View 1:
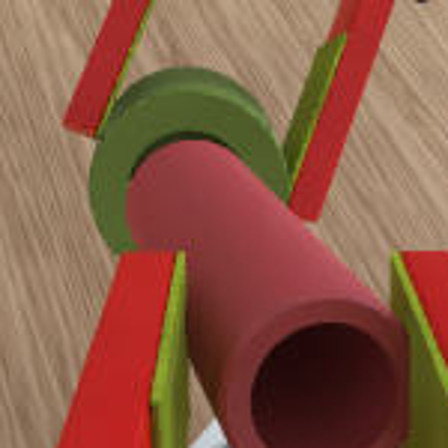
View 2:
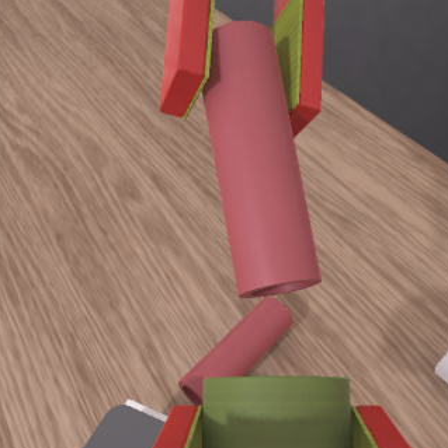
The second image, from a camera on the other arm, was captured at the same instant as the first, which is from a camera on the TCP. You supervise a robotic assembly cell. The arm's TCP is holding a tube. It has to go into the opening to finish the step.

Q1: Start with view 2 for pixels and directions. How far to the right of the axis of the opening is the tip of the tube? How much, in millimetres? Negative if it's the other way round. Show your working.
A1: Leading end at (279, 289), opening at (275, 378)
Gap along the axis ≈ 20.8 mm
Pushed straight in, it lands at (281, 378)
Its miss has a component of 6.5 px to the right
Scale that way ≈ 4.35 px/mm
Offset = 6.5 / 4.35 = 1.5 mm
So: +1.5
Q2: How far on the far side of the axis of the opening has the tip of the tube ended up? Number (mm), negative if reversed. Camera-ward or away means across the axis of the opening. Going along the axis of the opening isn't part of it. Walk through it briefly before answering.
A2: View 2: leading end at (279, 289), opening at (275, 378)
View 1: leading end at (190, 204), opening at (188, 189)
Let g be the gap along the axis, d the offset away from view 2's camera, and s the offset to the right in view 2
s ≈ 1.5 mm
In view 2 it looks 20.9 mm out along the axis: 1.0 g - 0.03 d = 20.9
In view 1 it looks 2.3 mm out along the axis: 0.28 g + 0.85 d - 0.45 s = 2.3
Solving: g = 20.8 mm, d = -3.4 mm
So: -3.4
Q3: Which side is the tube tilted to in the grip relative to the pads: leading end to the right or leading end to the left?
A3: right
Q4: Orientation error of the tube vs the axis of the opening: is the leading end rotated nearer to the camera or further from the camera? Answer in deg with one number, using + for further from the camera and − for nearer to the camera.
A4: +5
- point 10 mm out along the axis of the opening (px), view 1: (189, 206)
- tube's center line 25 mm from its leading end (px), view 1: (230, 261)
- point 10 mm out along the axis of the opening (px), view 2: (274, 336)
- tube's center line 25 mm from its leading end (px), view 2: (260, 188)
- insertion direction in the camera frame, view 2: [0.00, 0.99, -0.17]
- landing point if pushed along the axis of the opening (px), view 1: (188, 168)
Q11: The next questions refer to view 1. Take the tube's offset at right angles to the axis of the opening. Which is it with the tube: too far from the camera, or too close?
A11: Too close to the camera, 3.6 mm.
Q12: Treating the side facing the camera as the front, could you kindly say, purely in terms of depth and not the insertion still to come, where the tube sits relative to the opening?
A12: In front of it
